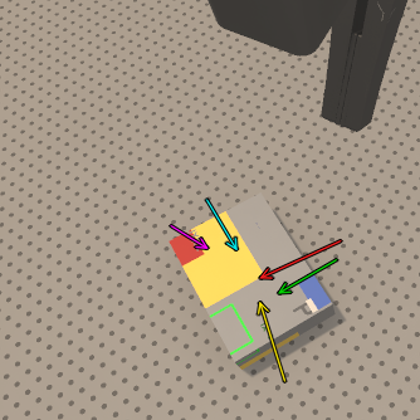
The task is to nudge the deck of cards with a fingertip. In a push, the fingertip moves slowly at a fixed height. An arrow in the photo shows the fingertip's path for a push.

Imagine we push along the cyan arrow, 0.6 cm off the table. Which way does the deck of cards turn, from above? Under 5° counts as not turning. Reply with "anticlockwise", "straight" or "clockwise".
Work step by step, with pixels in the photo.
The push goes from (206, 199) to (236, 249).
In the photo, it goes mostly down.
The center of mass is at (251, 277).
The push's line passes through the center of mass.
Pushing down, through the center of mass, slides it with almost no turn.
Answer: straight
